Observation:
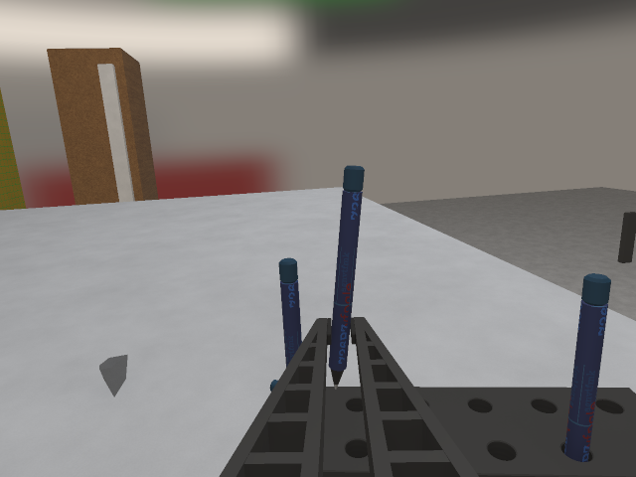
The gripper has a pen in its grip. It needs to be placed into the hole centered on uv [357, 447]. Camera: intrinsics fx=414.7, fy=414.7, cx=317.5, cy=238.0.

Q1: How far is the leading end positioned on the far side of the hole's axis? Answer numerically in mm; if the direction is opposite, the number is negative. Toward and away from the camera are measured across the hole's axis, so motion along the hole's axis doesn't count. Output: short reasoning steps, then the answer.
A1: Leading end at (335,388), hole at (357,447)
Gap along the axis ≈ 11.8 mm
Pushed straight in, it lands at (336,413)
Its miss has a component of 34.7 px to the far side
Scale that way ≈ 1.7 px/mm
Offset = 34.7 / 1.7 = 20.4 mm
Answer: 20.4

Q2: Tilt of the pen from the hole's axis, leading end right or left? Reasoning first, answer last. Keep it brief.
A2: Leading end at (335,388)
50 mm back along its center line: (345,276)
If it were straight, that would be at (331,276)
The difference has a component of 14.2 px right
At about 2.55 px/mm, that's 14.2 / 2.55 = 5.6 mm
Its top leans asin(5.6 / 50) = 6° that way, so its leading end points left
Answer: Left

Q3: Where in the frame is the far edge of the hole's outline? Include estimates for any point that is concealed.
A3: (357,438)

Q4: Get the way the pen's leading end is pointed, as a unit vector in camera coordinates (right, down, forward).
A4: [-0.06, 0.97, 0.24]

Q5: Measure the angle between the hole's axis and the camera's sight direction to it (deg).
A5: 49°

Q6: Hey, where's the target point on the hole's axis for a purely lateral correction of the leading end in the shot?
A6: (356,420)
